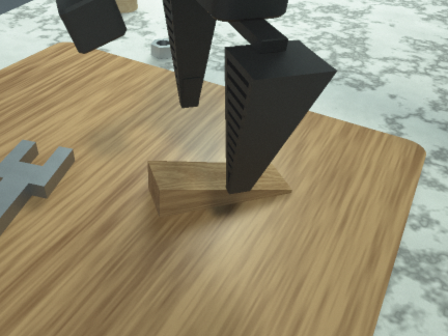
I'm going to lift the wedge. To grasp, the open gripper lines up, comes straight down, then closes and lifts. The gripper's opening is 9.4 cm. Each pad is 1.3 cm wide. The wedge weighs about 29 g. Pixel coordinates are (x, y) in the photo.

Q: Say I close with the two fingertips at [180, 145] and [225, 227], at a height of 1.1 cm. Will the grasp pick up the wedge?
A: Yes
